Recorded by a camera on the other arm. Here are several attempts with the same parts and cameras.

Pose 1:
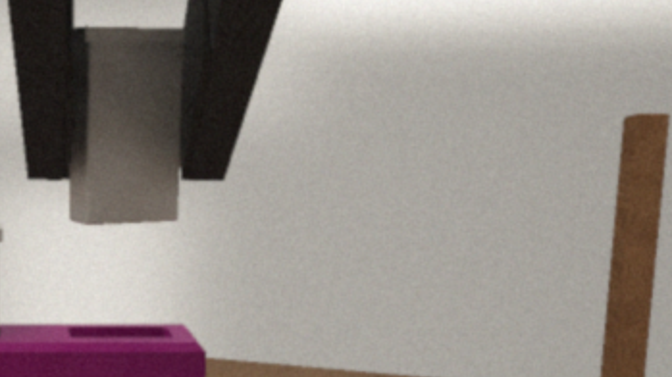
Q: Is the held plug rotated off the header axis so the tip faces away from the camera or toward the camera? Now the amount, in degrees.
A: 0°

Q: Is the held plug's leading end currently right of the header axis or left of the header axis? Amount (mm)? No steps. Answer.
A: right, 0.2 mm

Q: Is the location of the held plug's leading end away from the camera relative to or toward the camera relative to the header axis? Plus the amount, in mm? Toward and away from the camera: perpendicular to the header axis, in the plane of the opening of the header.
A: toward, 4.4 mm

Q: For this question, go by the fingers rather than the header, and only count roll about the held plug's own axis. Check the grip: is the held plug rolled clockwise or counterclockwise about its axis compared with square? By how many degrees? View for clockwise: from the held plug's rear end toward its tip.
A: counterclockwise, 24°

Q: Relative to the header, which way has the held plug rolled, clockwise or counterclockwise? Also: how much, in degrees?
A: counterclockwise, 21°

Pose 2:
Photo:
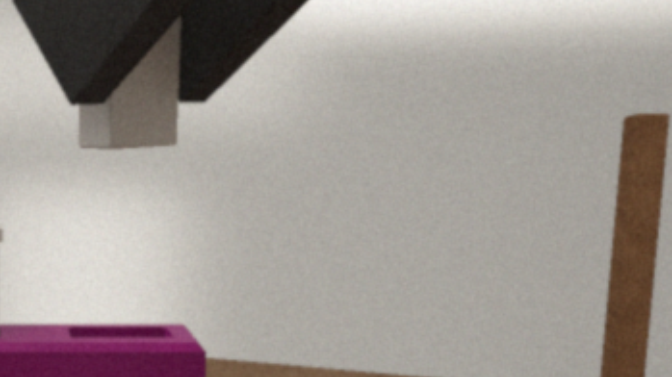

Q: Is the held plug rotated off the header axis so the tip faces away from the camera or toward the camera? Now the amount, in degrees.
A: 0°

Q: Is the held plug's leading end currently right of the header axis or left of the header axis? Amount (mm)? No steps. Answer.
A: right, 0.7 mm

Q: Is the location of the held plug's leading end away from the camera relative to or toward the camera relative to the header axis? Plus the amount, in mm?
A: toward, 4.2 mm

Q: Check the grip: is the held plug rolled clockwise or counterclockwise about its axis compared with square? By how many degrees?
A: counterclockwise, 2°

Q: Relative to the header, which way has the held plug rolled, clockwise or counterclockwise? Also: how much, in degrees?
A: counterclockwise, 42°

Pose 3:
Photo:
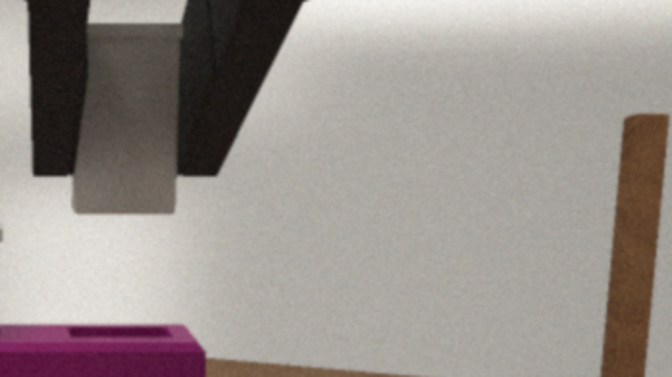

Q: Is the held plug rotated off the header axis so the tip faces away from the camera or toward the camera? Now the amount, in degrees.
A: 0°

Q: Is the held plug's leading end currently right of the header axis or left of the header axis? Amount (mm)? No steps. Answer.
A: 0.0 mm

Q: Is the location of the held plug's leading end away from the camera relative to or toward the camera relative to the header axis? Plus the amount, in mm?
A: 0.0 mm

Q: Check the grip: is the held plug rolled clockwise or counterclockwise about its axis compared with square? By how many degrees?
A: 0°

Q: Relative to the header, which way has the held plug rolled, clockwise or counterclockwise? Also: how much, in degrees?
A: 0°

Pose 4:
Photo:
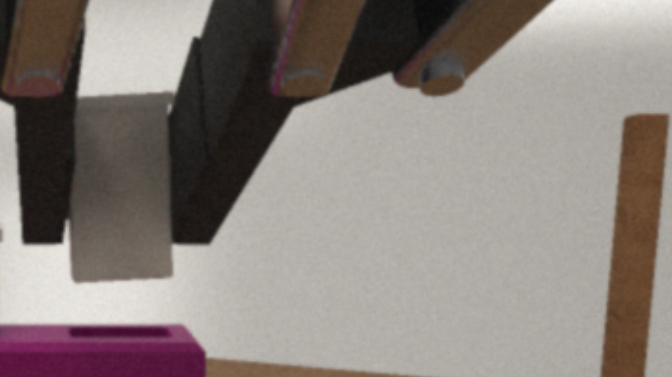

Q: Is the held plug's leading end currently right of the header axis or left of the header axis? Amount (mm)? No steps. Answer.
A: 0.0 mm

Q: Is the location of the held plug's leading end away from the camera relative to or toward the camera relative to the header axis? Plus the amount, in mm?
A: toward, 0.3 mm

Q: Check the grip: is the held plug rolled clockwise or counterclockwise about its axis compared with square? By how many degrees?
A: 0°

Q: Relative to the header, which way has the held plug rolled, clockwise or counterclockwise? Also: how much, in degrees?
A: 0°

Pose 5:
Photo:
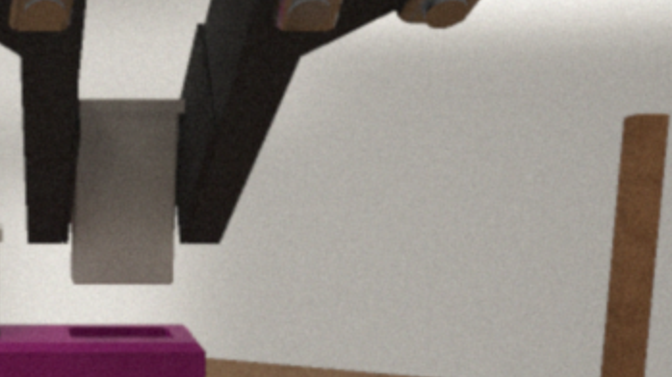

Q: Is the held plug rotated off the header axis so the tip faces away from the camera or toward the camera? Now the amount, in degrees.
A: 0°

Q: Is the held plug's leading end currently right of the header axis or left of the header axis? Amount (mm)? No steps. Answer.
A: 0.0 mm

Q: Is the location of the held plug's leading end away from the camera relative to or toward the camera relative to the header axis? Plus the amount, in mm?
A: 0.0 mm

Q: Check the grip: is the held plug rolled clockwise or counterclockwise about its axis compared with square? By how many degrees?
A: 0°

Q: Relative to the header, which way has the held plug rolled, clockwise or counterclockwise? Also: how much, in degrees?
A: 0°

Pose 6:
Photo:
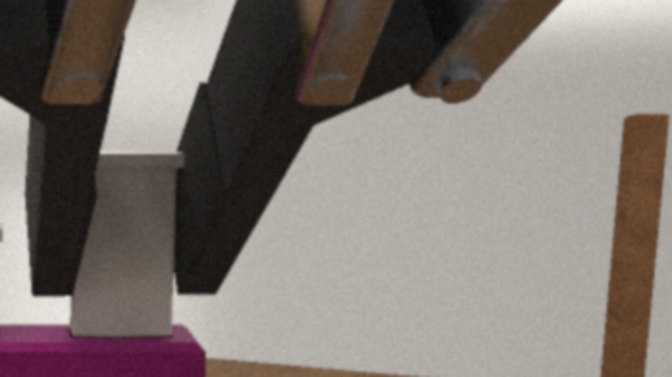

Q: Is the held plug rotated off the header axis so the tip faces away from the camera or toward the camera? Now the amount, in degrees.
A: 0°

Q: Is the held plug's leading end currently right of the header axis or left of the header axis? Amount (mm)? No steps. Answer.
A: 0.0 mm

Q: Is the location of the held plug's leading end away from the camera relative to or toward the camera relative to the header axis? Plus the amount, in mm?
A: toward, 0.2 mm

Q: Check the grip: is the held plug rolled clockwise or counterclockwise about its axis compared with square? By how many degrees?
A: clockwise, 4°

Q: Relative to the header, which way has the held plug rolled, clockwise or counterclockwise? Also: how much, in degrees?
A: 0°

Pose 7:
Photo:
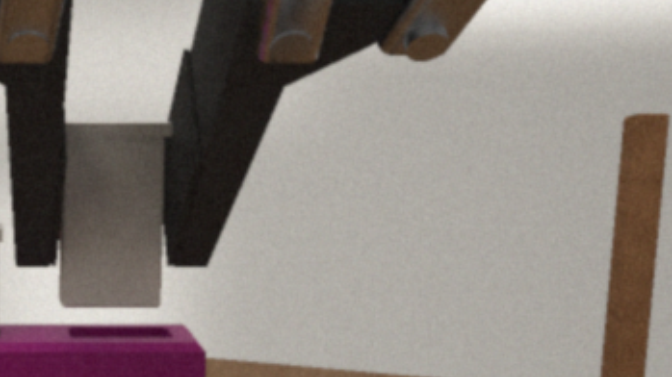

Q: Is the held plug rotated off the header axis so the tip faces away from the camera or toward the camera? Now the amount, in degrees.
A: 0°

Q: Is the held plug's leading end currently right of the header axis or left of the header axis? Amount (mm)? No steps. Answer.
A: left, 1.8 mm

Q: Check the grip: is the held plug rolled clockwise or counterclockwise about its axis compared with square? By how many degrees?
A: 0°

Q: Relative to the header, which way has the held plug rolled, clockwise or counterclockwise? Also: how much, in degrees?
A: 0°

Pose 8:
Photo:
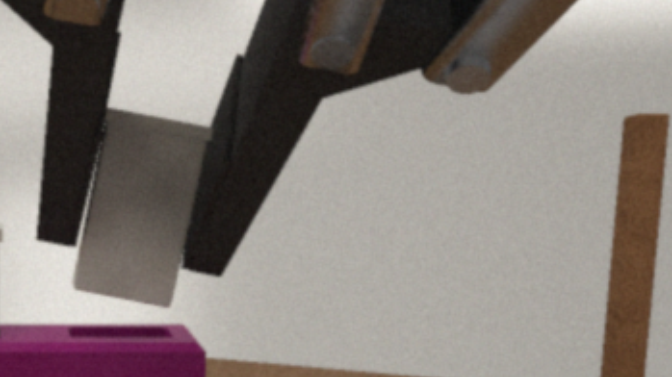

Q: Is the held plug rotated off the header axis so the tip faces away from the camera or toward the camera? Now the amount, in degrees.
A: toward, 2°

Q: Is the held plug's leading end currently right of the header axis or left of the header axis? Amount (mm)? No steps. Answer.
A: 0.0 mm

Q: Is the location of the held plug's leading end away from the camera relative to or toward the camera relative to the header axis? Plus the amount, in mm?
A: away, 0.2 mm

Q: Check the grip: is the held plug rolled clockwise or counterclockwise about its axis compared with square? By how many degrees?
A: counterclockwise, 2°

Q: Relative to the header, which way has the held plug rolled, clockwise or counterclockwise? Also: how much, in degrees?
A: clockwise, 3°
